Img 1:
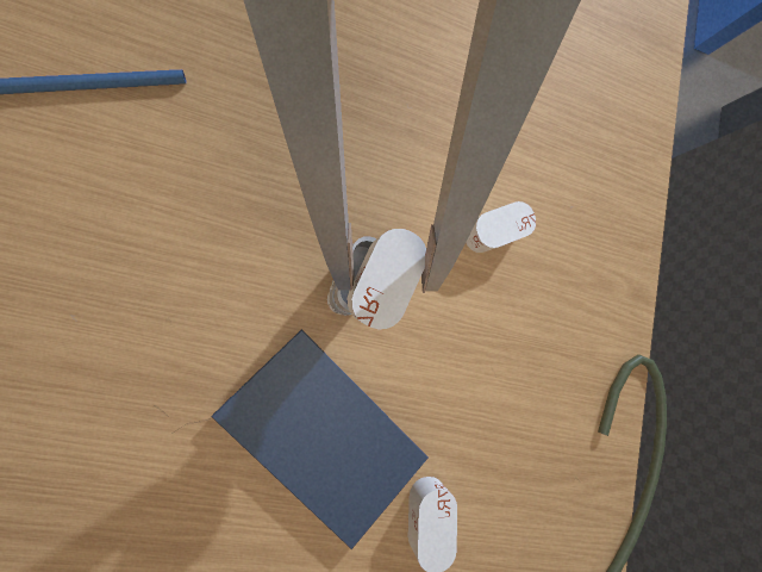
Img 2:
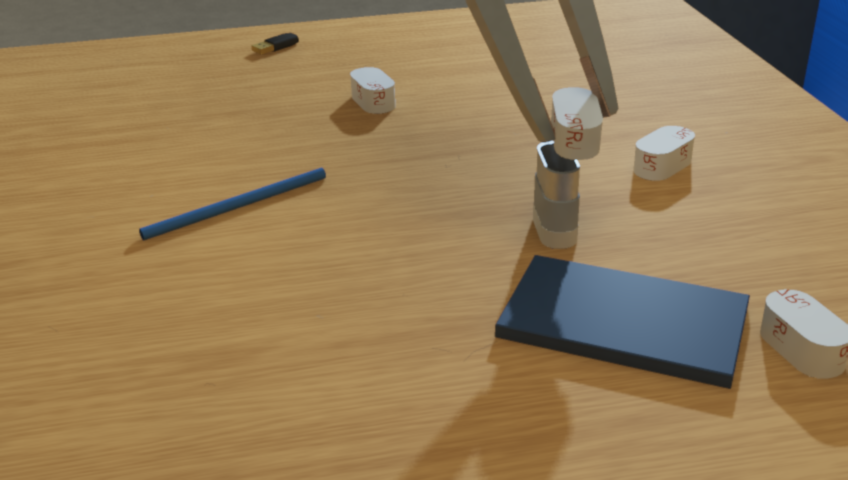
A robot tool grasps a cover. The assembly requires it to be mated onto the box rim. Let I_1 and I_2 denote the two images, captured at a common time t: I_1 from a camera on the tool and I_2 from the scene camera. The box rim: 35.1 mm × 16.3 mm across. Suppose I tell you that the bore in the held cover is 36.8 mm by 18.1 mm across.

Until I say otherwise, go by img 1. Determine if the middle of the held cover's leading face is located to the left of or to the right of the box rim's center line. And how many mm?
6.4 mm right
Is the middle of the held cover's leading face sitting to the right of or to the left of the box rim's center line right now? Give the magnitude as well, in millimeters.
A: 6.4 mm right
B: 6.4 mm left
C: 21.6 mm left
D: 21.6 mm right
A
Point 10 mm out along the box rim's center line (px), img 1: (366, 270)
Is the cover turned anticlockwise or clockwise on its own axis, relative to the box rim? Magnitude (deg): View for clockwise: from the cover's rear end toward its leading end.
6° clockwise
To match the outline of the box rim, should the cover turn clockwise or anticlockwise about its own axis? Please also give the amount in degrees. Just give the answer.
6° anticlockwise
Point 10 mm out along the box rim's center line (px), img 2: (559, 138)
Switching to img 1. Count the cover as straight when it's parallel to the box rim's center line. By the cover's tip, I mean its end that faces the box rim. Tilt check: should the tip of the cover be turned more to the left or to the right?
left
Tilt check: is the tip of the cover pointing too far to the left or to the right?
right
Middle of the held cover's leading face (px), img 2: (574, 138)
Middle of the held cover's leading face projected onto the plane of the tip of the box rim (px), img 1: (376, 282)
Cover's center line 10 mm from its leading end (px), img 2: (576, 119)
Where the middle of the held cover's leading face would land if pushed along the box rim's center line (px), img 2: (573, 157)
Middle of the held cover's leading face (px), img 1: (381, 279)
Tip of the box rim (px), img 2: (558, 157)
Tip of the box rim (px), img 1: (362, 273)
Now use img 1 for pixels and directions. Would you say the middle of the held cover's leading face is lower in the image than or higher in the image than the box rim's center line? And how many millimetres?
3.6 mm lower
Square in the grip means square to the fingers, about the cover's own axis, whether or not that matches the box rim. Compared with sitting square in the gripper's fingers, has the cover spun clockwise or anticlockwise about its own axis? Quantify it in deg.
24° clockwise
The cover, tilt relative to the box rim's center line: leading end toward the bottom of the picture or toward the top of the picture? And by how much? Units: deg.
5° up
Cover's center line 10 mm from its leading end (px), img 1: (386, 279)
